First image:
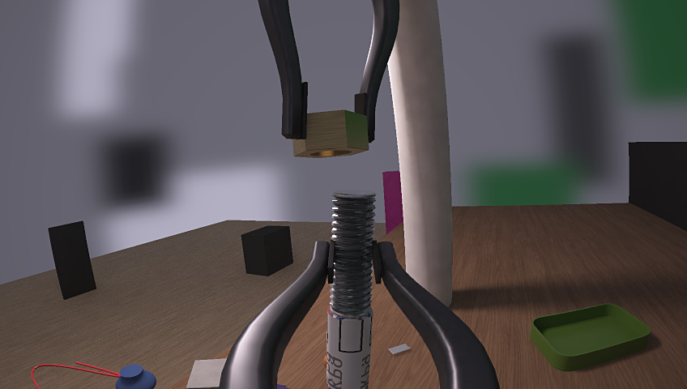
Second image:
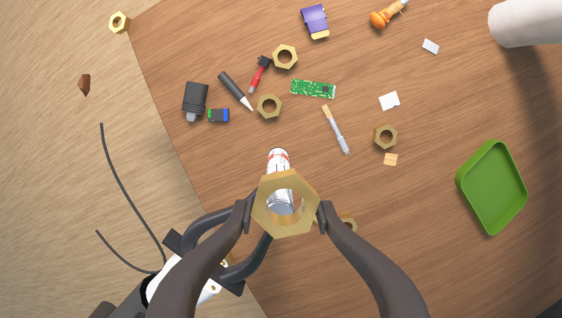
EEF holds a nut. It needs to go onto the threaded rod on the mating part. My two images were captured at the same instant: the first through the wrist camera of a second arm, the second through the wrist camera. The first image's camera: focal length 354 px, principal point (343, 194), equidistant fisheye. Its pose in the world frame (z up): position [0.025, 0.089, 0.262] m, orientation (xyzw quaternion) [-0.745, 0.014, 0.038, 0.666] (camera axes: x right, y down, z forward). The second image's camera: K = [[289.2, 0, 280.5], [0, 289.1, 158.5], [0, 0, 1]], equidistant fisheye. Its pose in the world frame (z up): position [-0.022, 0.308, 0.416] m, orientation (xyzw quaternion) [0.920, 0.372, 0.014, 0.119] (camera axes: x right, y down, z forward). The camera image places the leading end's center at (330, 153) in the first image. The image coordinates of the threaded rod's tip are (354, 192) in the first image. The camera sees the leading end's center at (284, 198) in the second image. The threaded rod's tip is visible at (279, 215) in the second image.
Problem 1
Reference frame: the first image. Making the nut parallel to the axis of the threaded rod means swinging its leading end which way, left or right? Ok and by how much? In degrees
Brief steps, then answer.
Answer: Leading end at (330, 153)
10 mm back along its center line: (329, 133)
If it were straight, that would be at (331, 132)
The difference has a component of 2.0 px left
At about 2.06 px/mm, that's 2.0 / 2.06 = 1.0 mm
Its back end leans asin(1.0 / 10) = 6° that way, so its leading end points right
=> Left, 6°
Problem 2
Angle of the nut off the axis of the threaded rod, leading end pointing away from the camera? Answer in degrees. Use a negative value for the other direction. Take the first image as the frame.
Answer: -6
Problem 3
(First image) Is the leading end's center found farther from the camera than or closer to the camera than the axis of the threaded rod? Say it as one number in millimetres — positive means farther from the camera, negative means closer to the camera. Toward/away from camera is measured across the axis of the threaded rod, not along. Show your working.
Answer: The first image: leading end at (330, 153), threaded rod at (354, 192)
The second image: leading end at (284, 198), threaded rod at (279, 215)
Let g be the gap along the axis, d the offset away from the first image's camera, and s the offset to the right in the first image
s ≈ -11.3 mm
In the first image it looks 18.3 mm out along the axis: 1.0 g + 0.1 d = 18.3
In the second image it looks -9.5 mm out along the axis: 0.47 g - 0.65 d + 0.6 s = -9.5
Solving: g = 16.7 mm, d = 16.2 mm
=> 16.2
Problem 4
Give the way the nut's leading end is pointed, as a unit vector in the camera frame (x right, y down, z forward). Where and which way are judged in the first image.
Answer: [0.07, 1.00, 0.00]
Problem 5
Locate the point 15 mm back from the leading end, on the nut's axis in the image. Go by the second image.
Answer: (285, 206)
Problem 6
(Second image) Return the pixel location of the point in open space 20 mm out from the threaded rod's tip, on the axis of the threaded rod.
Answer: (279, 231)
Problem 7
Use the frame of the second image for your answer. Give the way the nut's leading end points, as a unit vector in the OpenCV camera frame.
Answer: [-0.02, -0.15, 0.99]
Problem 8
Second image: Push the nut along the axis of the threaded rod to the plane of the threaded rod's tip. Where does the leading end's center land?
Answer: (283, 187)
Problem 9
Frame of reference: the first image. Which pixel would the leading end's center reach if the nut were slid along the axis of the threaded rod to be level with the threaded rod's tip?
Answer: (330, 187)
